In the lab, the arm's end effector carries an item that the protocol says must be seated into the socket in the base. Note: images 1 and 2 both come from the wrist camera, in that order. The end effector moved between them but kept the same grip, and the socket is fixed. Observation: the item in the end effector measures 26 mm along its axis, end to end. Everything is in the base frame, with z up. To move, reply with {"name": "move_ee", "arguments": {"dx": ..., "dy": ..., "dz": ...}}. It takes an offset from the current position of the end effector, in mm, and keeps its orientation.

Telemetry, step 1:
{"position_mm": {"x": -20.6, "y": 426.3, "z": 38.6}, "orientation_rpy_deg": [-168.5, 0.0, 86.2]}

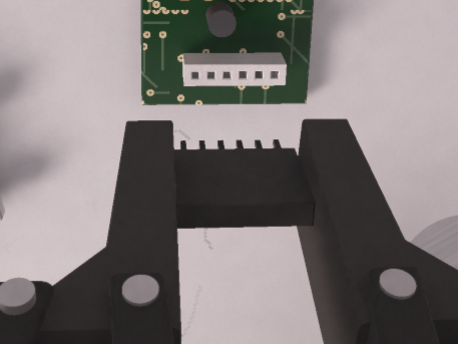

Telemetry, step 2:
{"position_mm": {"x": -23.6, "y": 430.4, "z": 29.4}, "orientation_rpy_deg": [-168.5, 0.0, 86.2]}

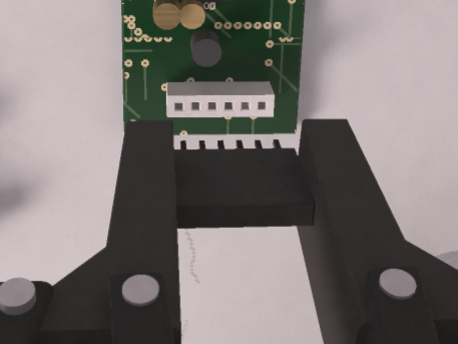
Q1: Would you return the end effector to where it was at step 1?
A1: {"name": "move_ee", "arguments": {"dx": 3.0, "dy": -4.1, "dz": 9.2}}
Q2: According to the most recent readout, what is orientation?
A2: [-168.5, 0.0, 86.2]
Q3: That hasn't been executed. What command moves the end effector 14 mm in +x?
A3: {"name": "move_ee", "arguments": {"dx": 14.0, "dy": 0.0, "dz": 0.0}}
